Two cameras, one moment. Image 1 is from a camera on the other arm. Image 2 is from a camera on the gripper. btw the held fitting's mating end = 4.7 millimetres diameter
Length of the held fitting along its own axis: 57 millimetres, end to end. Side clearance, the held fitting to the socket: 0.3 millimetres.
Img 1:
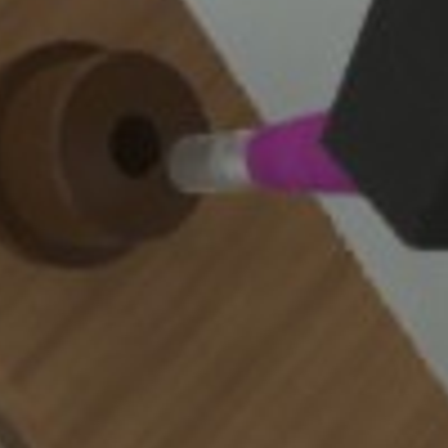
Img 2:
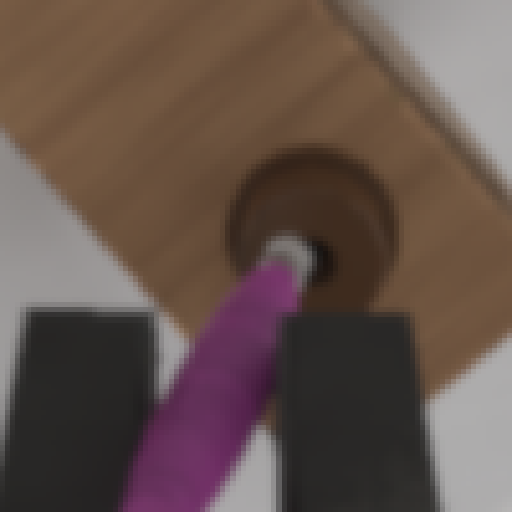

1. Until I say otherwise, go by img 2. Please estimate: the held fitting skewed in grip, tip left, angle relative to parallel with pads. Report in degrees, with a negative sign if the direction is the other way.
-12
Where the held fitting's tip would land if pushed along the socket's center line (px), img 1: (161, 168)
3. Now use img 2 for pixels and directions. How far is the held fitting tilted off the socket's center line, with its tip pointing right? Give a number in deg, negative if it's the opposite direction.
8
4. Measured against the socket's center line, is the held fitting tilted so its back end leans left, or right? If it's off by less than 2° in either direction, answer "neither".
Left
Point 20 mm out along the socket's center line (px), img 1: (288, 123)
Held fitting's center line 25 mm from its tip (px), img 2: (244, 344)
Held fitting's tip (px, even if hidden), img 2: (289, 256)
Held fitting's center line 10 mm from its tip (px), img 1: (273, 157)
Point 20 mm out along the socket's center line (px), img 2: (313, 331)
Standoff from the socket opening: 3 mm
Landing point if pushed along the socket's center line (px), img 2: (290, 246)
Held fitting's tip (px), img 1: (184, 165)
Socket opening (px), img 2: (312, 262)
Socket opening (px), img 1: (136, 146)
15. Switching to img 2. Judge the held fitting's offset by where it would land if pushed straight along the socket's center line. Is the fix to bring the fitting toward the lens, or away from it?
Away from the lens, 2 mm.
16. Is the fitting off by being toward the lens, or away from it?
Toward the lens, 2 mm.
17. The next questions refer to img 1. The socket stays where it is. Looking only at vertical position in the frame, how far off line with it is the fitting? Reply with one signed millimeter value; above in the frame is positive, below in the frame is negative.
-2 mm
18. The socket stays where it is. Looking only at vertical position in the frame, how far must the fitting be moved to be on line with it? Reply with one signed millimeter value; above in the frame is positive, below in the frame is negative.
+2 mm
